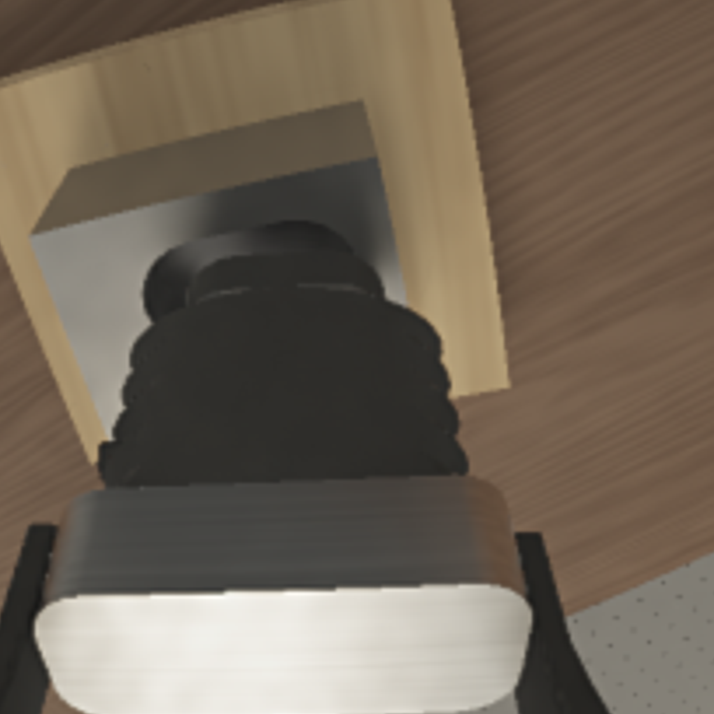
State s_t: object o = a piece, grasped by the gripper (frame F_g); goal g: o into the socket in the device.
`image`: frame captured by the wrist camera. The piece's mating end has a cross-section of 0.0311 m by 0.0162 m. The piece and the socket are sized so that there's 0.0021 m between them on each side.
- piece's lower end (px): (285, 295)
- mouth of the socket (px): (250, 288)
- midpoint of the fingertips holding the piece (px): (284, 557)
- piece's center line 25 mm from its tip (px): (285, 391)
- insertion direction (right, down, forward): [0.06, -0.60, 0.80]
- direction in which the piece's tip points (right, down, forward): [0.05, -0.66, 0.75]
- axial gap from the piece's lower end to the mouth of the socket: 2.0 mm
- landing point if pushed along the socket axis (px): (285, 289)
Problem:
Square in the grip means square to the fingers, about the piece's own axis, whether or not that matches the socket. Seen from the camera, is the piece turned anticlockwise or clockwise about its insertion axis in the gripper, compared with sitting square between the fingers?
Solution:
Anticlockwise
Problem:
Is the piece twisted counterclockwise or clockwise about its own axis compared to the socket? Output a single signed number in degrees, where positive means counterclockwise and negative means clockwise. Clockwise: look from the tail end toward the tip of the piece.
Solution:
-10
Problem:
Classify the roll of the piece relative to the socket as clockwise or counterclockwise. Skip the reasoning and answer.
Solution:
clockwise
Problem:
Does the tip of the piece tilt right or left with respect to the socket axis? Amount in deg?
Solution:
left, 1°
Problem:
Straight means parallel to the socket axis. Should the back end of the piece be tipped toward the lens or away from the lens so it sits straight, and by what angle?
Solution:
Toward the lens, 4°
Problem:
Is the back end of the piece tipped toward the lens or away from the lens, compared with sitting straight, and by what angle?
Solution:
Away from the lens, 4°
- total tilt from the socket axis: 4°
